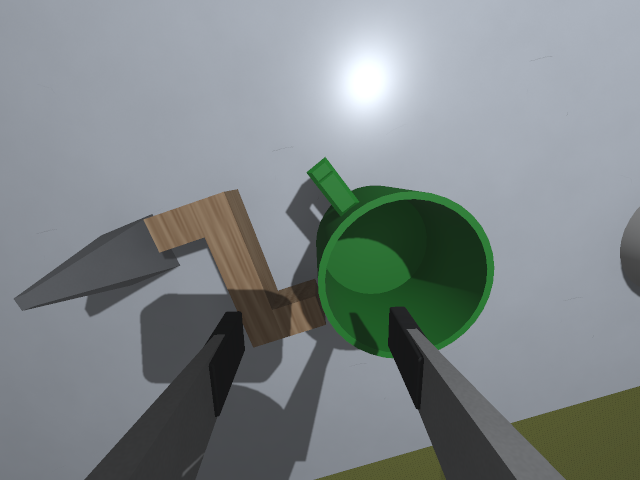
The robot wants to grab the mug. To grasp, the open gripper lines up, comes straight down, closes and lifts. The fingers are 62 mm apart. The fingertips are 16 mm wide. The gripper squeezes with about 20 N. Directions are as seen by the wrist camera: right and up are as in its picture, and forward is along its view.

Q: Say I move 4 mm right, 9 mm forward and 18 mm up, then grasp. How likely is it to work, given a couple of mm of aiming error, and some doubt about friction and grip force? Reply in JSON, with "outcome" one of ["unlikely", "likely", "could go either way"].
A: {"outcome": "unlikely"}

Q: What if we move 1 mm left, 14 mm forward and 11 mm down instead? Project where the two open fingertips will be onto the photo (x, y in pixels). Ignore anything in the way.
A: [249, 343] and [378, 339]
